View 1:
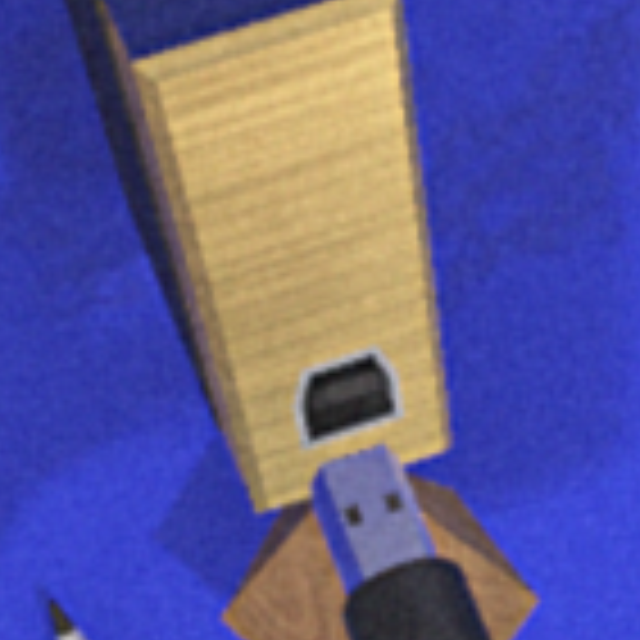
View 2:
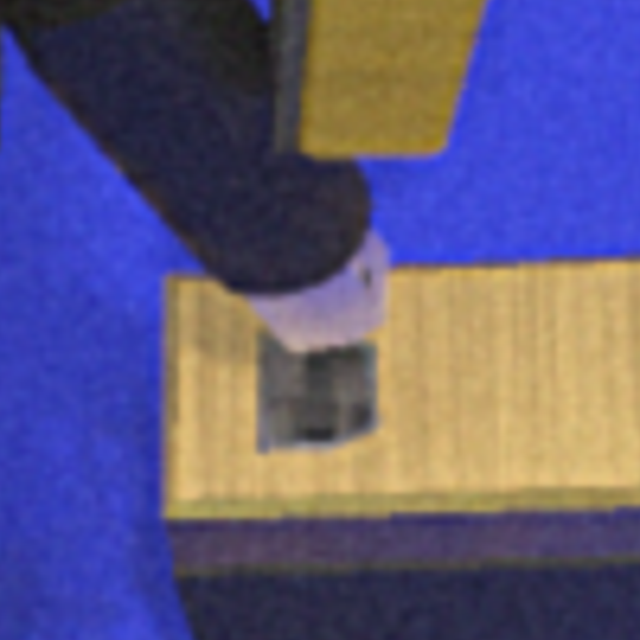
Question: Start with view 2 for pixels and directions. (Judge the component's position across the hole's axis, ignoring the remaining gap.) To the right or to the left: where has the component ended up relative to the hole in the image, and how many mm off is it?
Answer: To the right, 2.1 mm
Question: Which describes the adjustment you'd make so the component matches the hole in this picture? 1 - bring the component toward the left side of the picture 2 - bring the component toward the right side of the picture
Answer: 1
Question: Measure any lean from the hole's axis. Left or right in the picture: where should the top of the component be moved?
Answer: Right
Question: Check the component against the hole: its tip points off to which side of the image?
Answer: Right
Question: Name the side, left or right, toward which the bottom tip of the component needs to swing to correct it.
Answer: left
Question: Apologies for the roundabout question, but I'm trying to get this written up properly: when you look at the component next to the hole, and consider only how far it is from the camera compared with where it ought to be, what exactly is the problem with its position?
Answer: It's too far from the camera
